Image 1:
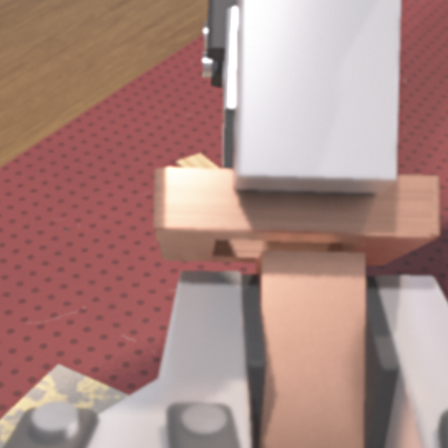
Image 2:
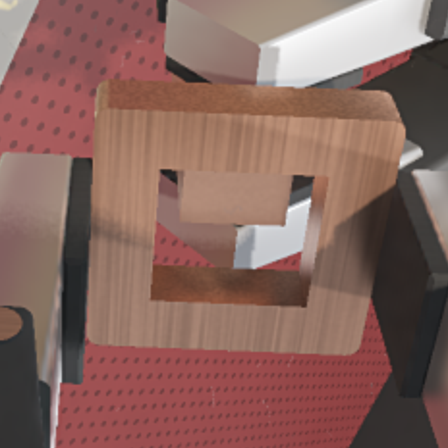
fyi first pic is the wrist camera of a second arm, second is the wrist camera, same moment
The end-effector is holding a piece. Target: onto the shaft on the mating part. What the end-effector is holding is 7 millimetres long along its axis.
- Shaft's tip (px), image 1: (307, 257)

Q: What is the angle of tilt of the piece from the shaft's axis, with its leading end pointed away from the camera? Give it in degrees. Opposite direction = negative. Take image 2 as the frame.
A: 0
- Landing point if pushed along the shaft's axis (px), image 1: (283, 257)
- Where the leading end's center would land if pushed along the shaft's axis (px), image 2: (230, 201)
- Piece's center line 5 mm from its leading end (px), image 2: (234, 229)
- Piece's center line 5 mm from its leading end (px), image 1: (284, 214)

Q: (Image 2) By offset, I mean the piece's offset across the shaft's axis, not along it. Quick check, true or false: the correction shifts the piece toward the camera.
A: True
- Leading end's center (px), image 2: (231, 206)
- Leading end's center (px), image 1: (283, 250)
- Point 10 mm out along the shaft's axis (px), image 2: (244, 227)
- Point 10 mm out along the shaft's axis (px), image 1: (308, 184)
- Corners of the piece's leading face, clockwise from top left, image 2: (97, 77), (395, 90), (348, 318), (88, 307)
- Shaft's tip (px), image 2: (237, 180)

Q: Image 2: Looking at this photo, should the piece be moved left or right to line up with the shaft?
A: It should be moved right.

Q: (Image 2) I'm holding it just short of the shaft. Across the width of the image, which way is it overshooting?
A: To the left.

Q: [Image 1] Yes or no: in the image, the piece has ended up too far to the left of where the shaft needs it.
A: Yes

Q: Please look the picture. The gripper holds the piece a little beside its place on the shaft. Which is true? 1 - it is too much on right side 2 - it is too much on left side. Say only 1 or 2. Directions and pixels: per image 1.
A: 2
